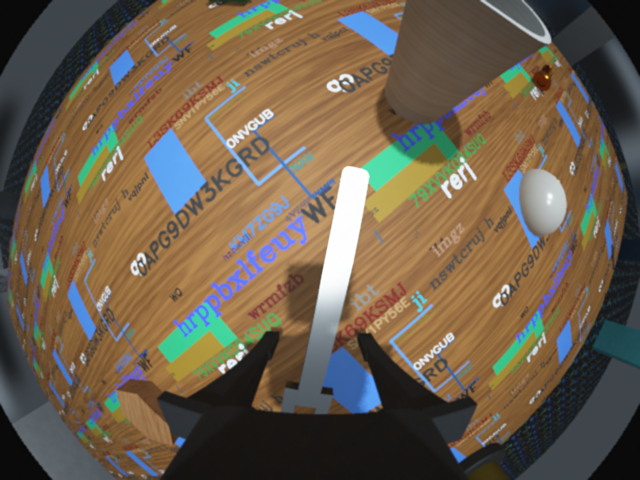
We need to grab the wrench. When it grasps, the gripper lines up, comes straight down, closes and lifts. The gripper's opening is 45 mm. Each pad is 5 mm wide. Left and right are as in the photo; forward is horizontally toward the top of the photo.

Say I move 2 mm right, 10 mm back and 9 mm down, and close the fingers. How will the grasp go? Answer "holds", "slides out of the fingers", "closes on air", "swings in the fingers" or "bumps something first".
holds

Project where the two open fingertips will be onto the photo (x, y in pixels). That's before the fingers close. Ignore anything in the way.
(285, 343) and (356, 344)

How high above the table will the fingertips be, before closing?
4 mm

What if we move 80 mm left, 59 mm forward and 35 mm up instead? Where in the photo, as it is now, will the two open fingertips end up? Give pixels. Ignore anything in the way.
(122, 233) and (184, 233)
